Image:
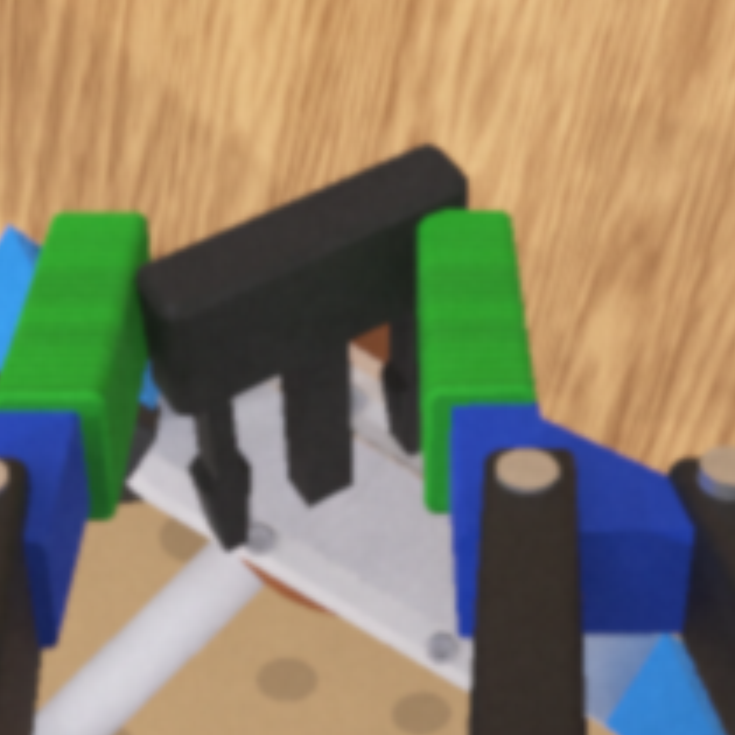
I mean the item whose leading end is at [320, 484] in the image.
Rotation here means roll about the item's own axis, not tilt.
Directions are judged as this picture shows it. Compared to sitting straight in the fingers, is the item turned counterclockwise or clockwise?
Counterclockwise

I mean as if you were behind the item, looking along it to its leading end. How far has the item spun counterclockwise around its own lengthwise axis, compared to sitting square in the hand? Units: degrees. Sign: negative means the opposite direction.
32

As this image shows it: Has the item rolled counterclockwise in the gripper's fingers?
Yes
